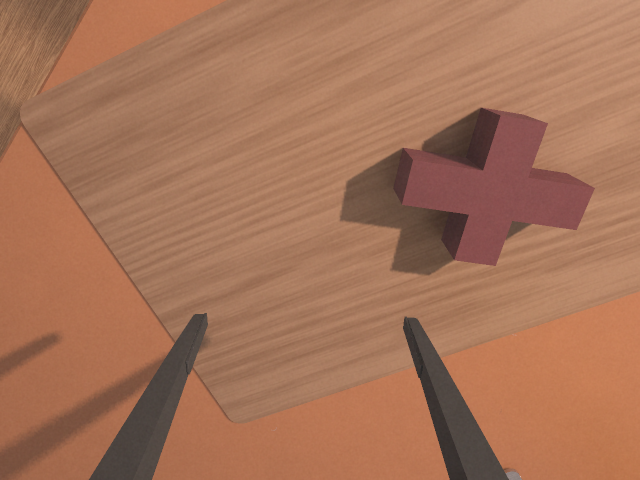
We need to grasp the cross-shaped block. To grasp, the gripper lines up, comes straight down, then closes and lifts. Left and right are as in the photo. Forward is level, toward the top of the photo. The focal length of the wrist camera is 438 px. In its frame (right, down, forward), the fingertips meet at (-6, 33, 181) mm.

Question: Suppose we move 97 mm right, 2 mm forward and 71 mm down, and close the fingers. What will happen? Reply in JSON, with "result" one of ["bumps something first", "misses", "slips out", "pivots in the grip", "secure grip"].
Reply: {"result": "secure grip"}
